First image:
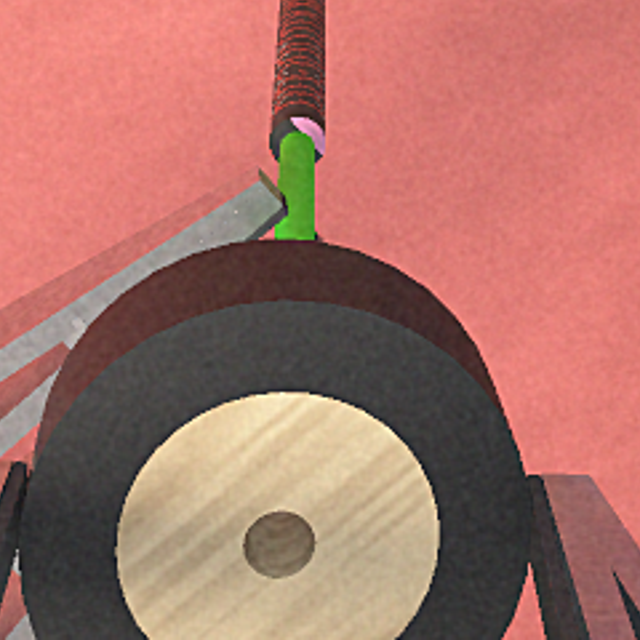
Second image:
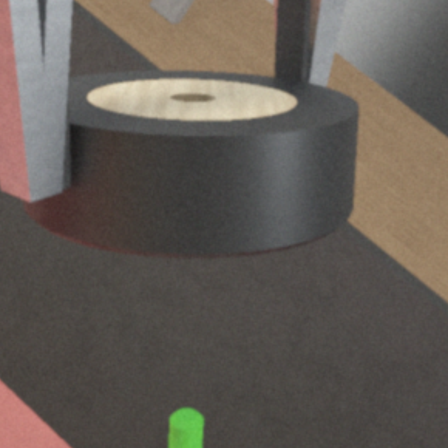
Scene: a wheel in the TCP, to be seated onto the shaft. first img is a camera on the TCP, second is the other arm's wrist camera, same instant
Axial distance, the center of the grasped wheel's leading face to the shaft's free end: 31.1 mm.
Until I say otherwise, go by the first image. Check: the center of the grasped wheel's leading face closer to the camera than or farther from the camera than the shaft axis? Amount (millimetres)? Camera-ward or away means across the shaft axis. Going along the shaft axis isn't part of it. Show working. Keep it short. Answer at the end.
The first image: leading end at (272, 457), shaft at (292, 282)
The second image: leading end at (190, 202), shaft at (186, 414)
Let g be the gap along the axis, d the offset away from the first image's camera, and s the offset to the right in the first image
s ≈ -1.2 mm
In the first image it looks 14.6 mm out along the axis: 0.48 g + 0.88 d + 0.01 s = 14.6
In the second image it looks 24.7 mm out along the axis: 0.81 g - 0.39 d + 0.44 s = 24.7
Solving: g = 31.0 mm, d = -0.3 mm
Answer: Closer, 0.3 mm

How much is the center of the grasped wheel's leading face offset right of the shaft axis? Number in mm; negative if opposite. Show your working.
Leading end at (272, 457), shaft at (292, 282)
Gap along the axis ≈ 31.1 mm
Pushed straight on, it lands at (281, 279)
Its miss has a component of 11.9 px left
Scale that way ≈ 9.56 px/mm
Offset = 11.9 / 9.56 = 1.2 mm
Answer: -1.2

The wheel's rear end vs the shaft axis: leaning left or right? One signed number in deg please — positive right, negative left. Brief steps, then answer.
Leading end at (272, 457)
10 mm back along its center line: (277, 521)
If it were straight, that would be at (268, 532)
The difference has a component of 8.3 px right
At about 12.51 px/mm, that's 8.3 / 12.51 = 0.7 mm
Its rear end leans asin(0.7 / 10) = 4° that way, so its leading end points left
Answer: 4

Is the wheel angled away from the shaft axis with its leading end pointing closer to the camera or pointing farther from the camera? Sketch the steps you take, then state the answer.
Leading end at (272, 457)
10 mm back along its center line: (277, 521)
If it were straight, that would be at (268, 532)
The difference has a component of 10.3 px closer to the camera
At about 10.96 px/mm, that's 10.3 / 10.96 = 0.9 mm
Its rear end leans asin(0.9 / 10) = 5° that way, so its leading end points farther from the camera
Answer: Farther

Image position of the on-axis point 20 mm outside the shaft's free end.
(289, 388)

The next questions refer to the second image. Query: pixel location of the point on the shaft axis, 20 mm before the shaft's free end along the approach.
(194, 280)

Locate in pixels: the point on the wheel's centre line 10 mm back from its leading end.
(192, 124)

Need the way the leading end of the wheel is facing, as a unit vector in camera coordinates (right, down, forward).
[-0.04, 0.98, 0.18]

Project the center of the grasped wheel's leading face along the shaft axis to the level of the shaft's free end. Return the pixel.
(179, 417)
